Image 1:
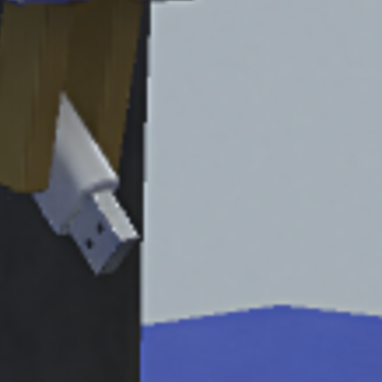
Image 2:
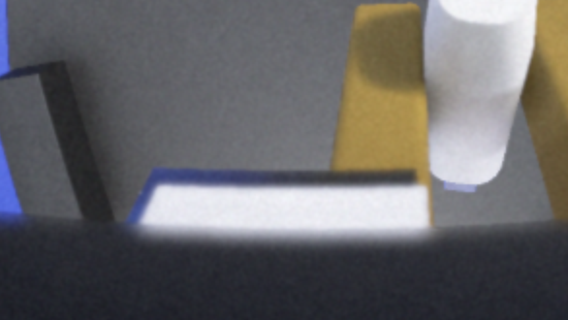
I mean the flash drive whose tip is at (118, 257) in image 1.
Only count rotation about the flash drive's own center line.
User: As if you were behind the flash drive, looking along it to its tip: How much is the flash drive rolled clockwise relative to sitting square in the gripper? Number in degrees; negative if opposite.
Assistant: 10

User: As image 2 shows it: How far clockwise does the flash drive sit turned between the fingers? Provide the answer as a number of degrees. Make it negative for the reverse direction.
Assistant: 10

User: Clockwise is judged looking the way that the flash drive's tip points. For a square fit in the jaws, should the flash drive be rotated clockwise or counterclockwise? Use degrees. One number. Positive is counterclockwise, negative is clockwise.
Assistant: 10

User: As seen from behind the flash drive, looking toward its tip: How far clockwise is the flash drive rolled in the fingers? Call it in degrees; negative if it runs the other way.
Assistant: 10

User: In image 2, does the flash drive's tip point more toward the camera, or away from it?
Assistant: away
